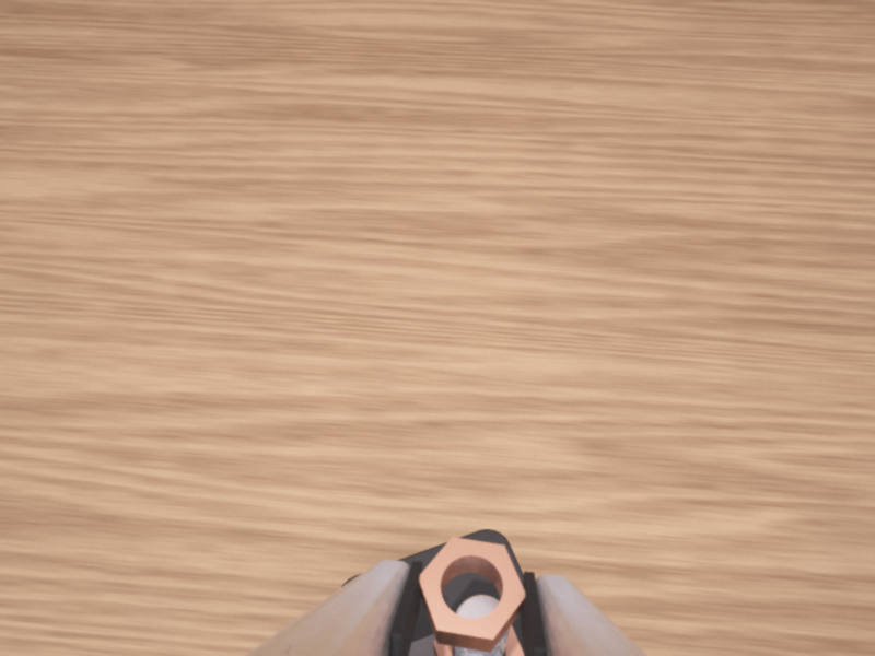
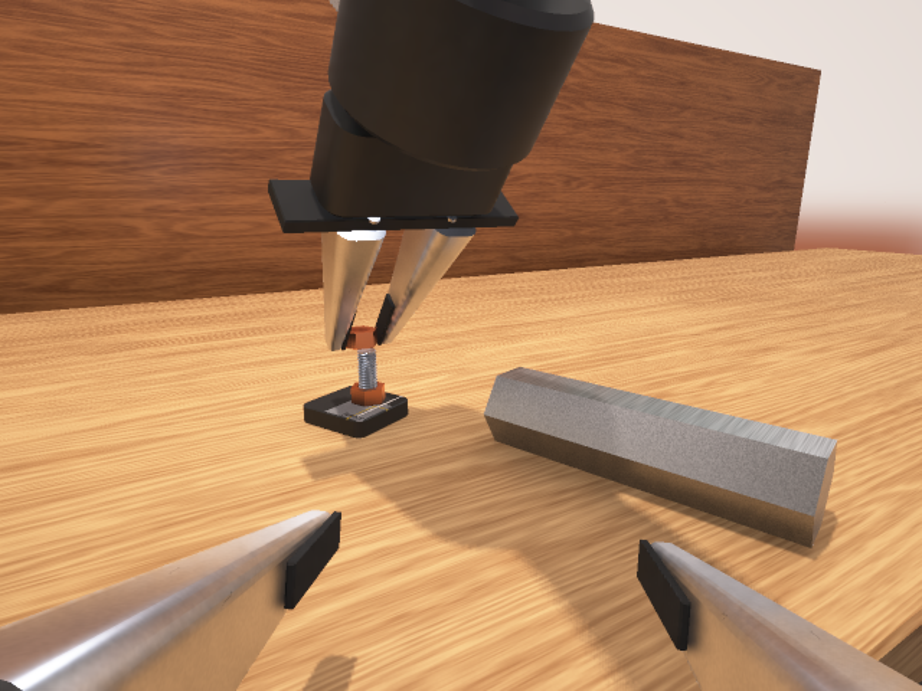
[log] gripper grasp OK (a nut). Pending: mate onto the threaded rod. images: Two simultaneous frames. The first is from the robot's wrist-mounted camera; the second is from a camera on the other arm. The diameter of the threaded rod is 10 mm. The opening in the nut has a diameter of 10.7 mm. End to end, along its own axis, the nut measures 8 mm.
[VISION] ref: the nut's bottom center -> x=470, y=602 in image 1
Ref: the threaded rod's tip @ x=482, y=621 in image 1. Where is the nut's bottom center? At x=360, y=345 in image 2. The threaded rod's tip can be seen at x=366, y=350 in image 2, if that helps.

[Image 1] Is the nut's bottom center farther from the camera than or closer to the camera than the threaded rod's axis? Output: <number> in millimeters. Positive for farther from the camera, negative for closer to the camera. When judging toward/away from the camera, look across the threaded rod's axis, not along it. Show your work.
Image 1: bottom at x=470, y=602, threaded rod at x=482, y=621
Image 2: bottom at x=360, y=345, threaded rod at x=366, y=350
Let g be the gap along the axis, d the offset away from image 1's camera, and s the offset to the right in image 1
s ≈ -2.4 mm
In image 1 it looks 2.9 mm out along the axis: 0.28 g + 0.96 d + 0.03 s = 2.9
In image 2 it looks 2.5 mm out along the axis: 0.97 g + 0.25 d + 0.09 s = 2.5
Solving: g = 2.2 mm, d = 2.5 mm
Answer: 2.5
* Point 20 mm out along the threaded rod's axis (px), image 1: x=486, y=584
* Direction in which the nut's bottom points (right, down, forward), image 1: [0.01, 0.60, 0.80]
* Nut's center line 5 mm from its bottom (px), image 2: x=359, y=336
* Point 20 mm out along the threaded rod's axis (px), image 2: x=365, y=312
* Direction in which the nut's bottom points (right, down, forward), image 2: [-0.01, 0.97, 0.26]
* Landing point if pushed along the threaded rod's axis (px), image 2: x=360, y=349
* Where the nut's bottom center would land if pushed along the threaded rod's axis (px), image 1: x=470, y=605
